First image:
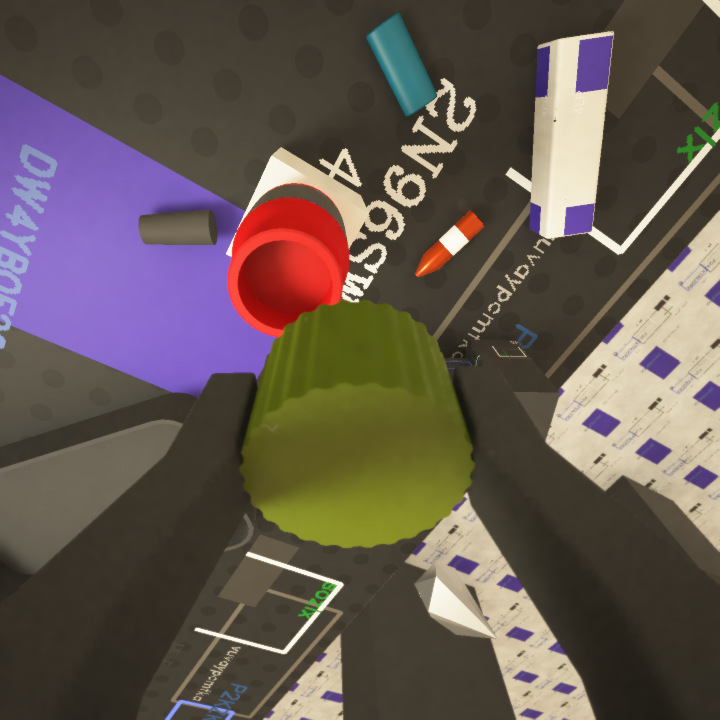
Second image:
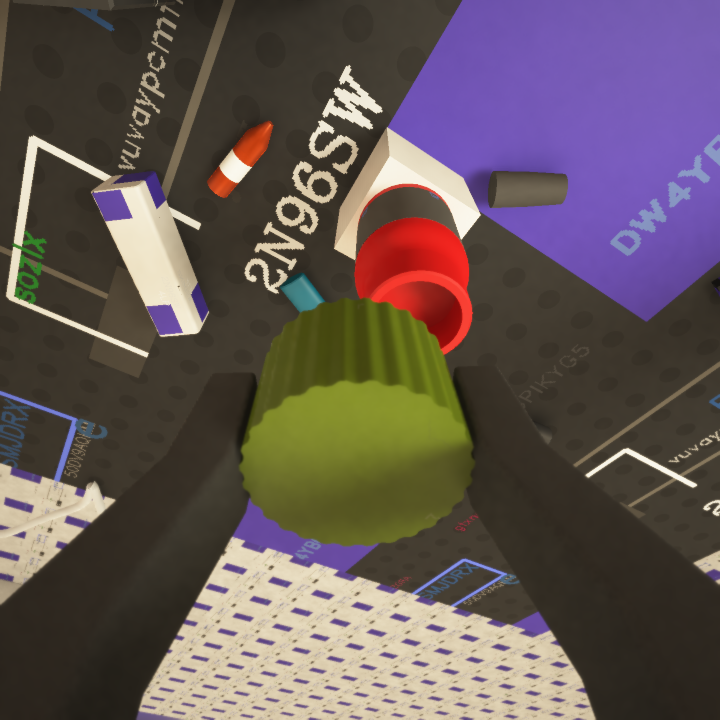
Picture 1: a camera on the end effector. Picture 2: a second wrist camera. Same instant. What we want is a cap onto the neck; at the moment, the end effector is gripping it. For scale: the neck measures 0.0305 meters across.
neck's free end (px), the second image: [417, 320]
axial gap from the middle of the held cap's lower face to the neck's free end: 35.3 mm
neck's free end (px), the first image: [285, 287]
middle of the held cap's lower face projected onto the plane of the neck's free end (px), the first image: [347, 315]
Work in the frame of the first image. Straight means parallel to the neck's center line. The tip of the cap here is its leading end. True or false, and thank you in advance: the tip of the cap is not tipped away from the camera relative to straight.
True
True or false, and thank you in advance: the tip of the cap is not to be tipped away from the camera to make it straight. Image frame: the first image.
False
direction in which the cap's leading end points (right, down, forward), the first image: [-0.02, -0.55, 0.83]
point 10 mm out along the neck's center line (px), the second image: [420, 342]
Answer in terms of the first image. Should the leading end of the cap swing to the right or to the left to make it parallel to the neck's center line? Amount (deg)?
left, 2 degrees
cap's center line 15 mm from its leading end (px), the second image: [356, 427]
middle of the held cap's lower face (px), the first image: [355, 381]
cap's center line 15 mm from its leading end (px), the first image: [356, 429]
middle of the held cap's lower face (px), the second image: [355, 379]
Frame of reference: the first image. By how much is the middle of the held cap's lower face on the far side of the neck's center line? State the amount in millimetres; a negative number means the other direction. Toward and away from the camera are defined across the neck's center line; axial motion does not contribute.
7.4
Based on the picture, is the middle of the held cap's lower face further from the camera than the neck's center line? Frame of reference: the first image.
yes
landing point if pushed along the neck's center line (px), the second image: [359, 292]
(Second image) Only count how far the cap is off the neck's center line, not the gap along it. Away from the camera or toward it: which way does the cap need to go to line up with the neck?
away
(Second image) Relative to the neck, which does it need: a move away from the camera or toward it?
away
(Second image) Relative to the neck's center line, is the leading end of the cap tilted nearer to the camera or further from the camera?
further
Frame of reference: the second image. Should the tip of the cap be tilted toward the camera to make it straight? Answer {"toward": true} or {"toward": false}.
{"toward": true}
